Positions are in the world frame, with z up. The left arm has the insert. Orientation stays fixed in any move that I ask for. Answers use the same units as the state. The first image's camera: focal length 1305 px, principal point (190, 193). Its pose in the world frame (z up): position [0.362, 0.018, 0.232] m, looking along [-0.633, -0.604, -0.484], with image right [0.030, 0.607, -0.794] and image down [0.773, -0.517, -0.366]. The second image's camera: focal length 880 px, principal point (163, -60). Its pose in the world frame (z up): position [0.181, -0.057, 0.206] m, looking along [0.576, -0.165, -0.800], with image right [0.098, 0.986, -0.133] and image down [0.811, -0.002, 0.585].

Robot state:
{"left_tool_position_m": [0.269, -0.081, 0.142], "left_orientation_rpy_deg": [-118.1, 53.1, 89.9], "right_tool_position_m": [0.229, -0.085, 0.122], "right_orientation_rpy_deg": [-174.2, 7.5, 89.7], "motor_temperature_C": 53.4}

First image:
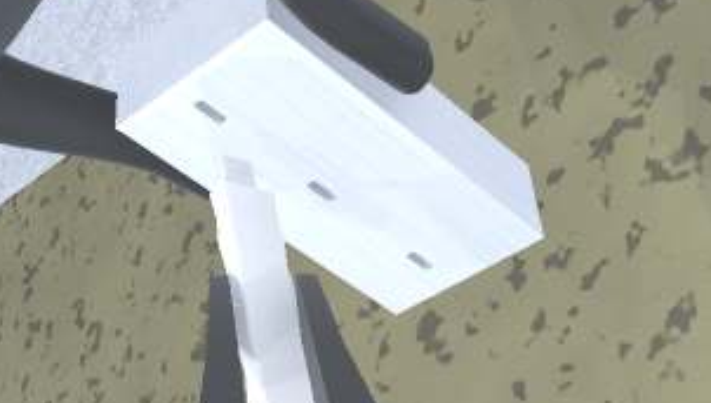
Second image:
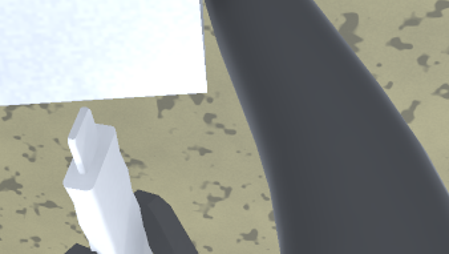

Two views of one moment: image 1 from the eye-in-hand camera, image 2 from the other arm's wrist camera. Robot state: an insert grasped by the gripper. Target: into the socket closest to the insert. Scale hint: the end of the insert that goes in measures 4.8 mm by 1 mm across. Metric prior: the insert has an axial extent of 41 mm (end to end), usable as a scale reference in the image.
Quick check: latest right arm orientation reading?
[-174.2, 7.5, 89.7]
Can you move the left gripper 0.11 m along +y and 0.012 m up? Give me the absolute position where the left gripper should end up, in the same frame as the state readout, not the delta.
[0.269, 0.029, 0.154]
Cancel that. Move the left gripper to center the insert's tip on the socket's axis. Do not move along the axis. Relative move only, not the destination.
[0.000, -0.003, 0.002]
